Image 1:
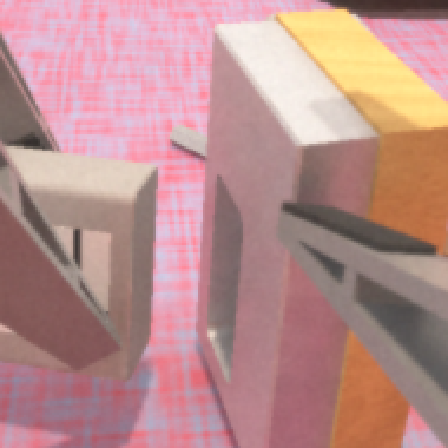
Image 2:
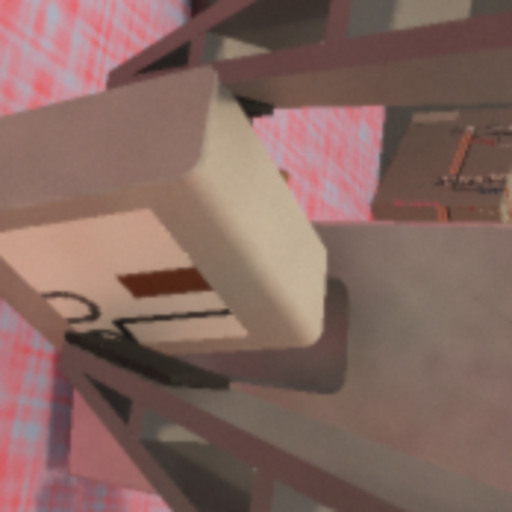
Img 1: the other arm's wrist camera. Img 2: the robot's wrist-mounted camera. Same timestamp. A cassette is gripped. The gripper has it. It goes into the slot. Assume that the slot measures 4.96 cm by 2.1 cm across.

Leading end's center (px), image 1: (143, 272)
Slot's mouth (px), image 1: (223, 280)
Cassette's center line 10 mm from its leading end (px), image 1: (101, 266)
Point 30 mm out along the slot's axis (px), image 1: (96, 301)
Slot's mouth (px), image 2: (220, 324)
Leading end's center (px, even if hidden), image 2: (189, 304)
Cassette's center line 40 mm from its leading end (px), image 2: (72, 166)
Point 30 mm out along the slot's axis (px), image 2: (137, 322)
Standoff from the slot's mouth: 18.5 mm
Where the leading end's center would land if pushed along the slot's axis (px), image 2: (236, 307)
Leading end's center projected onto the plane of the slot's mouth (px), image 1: (220, 260)

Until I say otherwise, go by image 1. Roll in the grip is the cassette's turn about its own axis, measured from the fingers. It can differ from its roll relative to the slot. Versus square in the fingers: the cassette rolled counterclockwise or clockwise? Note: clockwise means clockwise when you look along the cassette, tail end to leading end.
Counterclockwise

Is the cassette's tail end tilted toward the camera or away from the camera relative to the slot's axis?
Away

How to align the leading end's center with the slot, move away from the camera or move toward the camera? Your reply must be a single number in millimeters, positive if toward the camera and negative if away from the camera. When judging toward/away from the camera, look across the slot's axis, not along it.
0.6

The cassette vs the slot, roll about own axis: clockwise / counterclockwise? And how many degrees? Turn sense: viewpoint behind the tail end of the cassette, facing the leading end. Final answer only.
Counterclockwise, 9°

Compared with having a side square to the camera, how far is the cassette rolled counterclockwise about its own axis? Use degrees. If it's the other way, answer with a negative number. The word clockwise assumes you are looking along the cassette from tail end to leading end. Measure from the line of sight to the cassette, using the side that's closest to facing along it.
-31
